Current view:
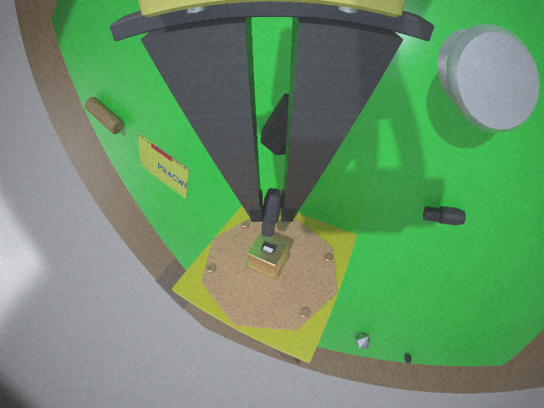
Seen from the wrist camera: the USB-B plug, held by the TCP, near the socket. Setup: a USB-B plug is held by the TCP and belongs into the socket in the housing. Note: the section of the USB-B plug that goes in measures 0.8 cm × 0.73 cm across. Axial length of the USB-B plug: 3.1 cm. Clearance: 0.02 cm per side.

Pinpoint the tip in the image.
[267, 233]

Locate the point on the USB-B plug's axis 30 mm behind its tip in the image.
[274, 193]

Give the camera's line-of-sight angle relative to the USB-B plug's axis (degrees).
51°

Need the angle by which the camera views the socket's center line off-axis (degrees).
37°

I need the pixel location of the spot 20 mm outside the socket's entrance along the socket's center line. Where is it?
[268, 228]

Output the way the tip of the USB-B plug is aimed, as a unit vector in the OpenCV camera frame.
[-0.14, 0.83, 0.53]

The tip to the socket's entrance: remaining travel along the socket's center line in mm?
10.7 mm

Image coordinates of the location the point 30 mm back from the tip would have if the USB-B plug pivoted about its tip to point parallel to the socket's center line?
[268, 198]

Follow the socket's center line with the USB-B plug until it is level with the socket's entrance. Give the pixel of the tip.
[266, 243]

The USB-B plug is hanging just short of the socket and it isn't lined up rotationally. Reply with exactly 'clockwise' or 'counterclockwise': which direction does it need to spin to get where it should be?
clockwise

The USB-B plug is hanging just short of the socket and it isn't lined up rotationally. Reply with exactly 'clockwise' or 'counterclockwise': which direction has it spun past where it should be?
counterclockwise

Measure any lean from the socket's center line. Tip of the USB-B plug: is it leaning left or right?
Left.

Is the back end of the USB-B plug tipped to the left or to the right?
right

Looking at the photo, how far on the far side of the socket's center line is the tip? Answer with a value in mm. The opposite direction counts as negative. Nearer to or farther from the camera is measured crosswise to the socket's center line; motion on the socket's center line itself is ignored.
3.7

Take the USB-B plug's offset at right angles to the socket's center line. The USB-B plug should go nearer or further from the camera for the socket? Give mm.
Nearer, 3.7 mm.

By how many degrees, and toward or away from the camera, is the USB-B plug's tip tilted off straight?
10 degrees, toward the camera.

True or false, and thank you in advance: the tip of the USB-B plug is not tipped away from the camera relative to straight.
True

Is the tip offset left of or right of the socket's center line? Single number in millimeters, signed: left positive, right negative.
1.0

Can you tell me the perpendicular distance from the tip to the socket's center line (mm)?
3.8 mm
